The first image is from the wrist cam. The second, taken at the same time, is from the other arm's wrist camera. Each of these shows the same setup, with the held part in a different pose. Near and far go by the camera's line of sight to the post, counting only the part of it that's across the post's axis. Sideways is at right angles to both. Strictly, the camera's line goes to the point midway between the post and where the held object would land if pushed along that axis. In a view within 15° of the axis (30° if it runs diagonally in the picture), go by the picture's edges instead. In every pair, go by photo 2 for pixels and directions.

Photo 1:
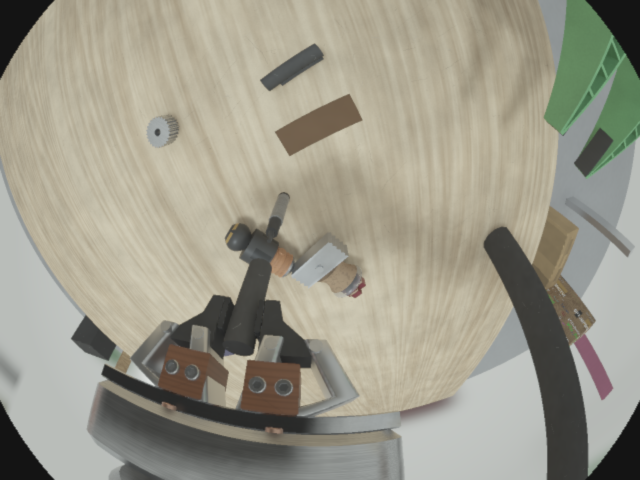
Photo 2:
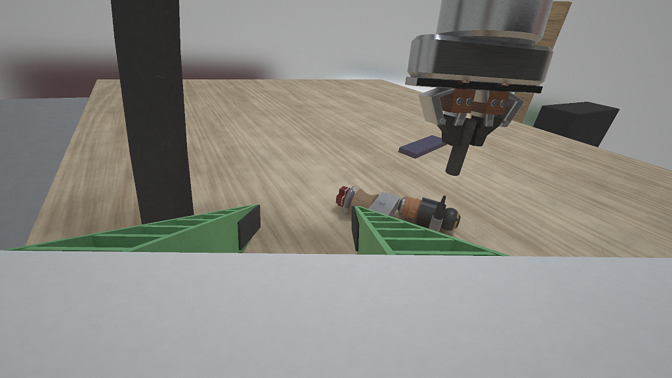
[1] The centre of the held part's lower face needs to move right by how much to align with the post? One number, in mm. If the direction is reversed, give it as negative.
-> 0.0
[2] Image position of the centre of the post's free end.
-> (444, 196)
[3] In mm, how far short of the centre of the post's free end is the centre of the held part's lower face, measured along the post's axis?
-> 24.1 mm

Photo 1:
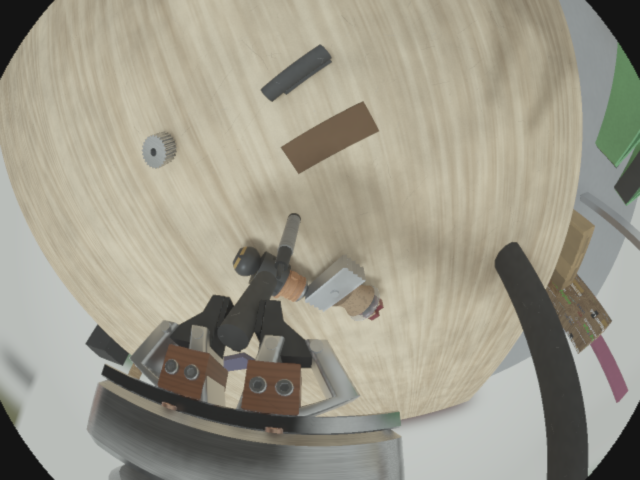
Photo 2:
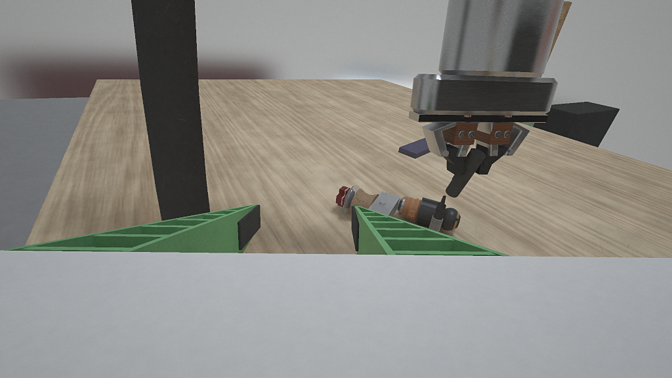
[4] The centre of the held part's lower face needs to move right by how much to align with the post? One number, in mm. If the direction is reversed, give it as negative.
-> -5.0
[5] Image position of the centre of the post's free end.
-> (444, 196)
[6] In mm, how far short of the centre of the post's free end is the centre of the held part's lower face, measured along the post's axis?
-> 3.9 mm

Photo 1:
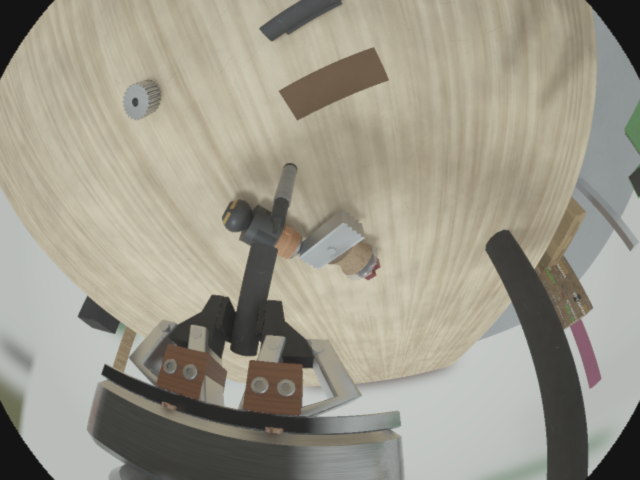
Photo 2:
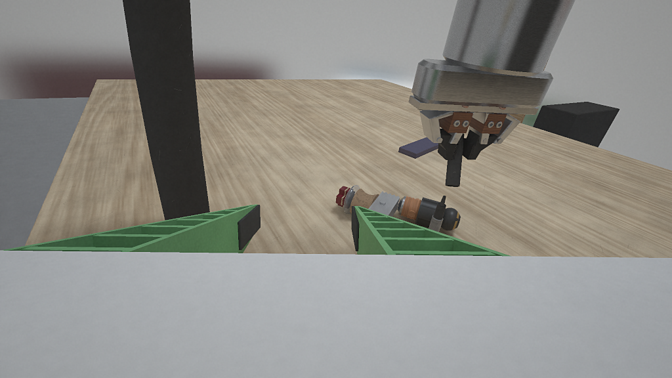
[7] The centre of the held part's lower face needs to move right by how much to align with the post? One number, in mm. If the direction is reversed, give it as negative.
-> -3.6
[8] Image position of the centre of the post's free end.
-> (444, 196)
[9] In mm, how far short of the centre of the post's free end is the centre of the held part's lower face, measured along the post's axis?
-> 12.4 mm

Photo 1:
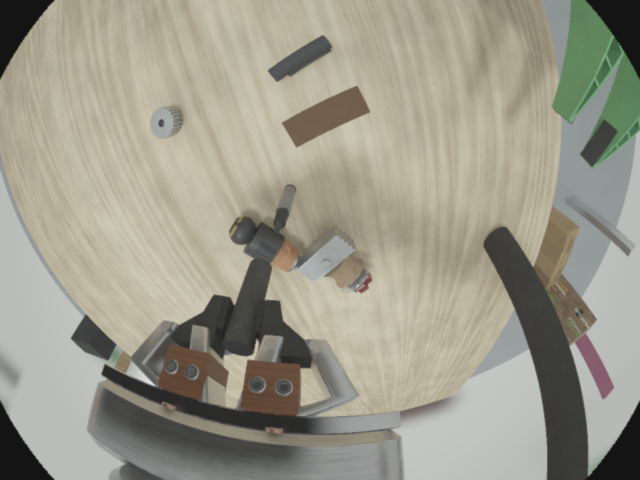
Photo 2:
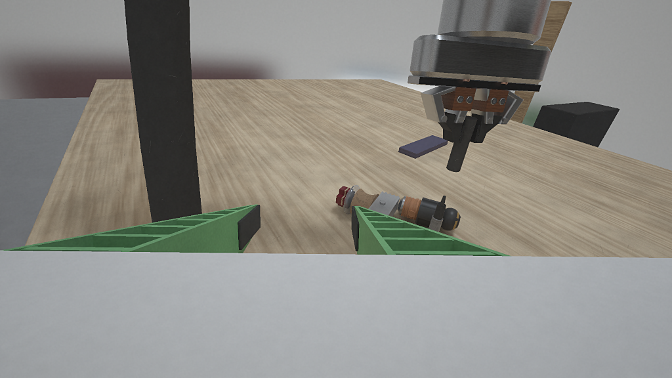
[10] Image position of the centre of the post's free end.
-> (444, 196)
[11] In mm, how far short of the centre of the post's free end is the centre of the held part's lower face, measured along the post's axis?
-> 24.1 mm
